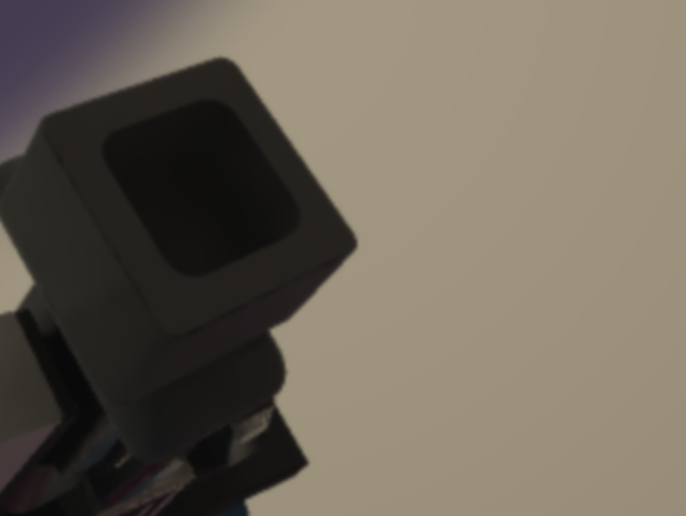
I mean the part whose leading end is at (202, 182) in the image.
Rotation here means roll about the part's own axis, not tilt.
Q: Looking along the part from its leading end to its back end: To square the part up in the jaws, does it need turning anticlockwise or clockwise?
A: Clockwise
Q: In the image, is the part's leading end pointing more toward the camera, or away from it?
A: Toward
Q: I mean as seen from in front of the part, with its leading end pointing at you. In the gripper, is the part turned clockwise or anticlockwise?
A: Anticlockwise
